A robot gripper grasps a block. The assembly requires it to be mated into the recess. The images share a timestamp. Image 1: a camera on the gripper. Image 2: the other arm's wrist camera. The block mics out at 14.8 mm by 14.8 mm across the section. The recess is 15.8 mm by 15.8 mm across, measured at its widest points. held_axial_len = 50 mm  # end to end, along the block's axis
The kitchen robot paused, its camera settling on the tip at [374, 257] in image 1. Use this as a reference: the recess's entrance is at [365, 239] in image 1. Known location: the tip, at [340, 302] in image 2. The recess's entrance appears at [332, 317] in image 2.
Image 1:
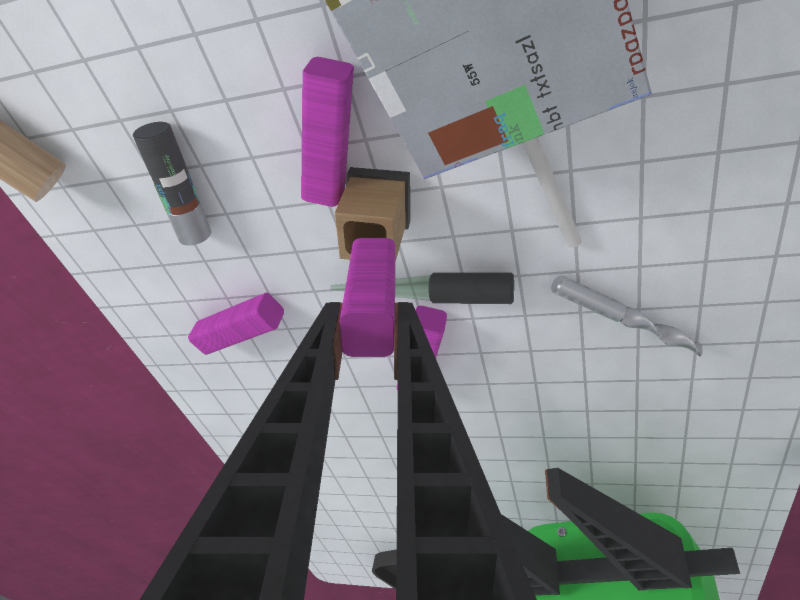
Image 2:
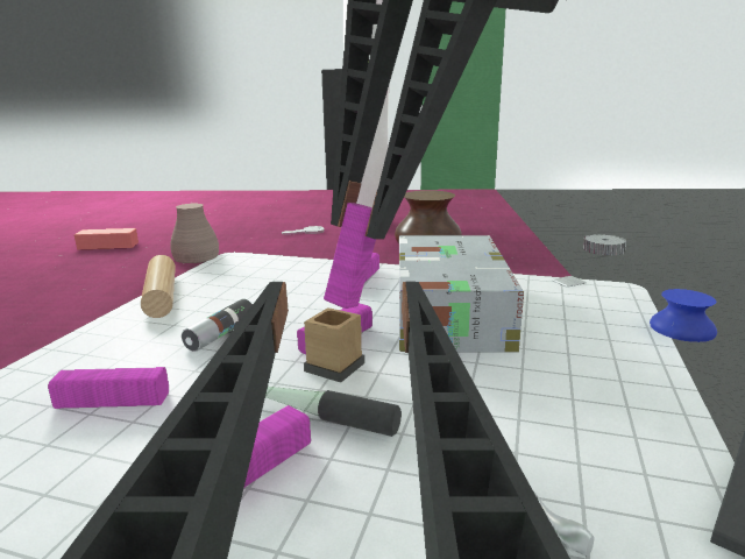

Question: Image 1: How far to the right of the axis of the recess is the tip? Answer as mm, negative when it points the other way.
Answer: 5.0

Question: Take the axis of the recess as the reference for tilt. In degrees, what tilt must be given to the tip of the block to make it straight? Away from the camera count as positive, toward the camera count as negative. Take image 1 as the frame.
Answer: -17°

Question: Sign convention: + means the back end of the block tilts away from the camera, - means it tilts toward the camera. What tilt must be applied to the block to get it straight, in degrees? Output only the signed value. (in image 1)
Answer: +17

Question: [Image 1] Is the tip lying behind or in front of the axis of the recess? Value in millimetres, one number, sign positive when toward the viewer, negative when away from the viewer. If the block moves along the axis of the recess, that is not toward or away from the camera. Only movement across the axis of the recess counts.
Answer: 1.8

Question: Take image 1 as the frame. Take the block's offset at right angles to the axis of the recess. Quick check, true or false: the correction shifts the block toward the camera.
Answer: False
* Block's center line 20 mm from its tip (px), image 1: [371, 284]
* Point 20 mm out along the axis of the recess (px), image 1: [352, 276]
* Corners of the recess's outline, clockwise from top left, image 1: [342, 220], [386, 224], [387, 258], [345, 254]
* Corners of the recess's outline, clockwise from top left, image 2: [311, 320], [328, 309], [353, 315], [336, 326]
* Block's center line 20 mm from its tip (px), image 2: [350, 265]
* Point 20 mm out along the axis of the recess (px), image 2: [331, 281]
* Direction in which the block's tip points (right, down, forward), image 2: [-0.26, 0.94, 0.20]
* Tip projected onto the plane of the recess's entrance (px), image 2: [341, 319]
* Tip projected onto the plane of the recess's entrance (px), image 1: [379, 240]

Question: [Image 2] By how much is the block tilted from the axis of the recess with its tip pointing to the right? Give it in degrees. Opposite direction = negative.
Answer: -16
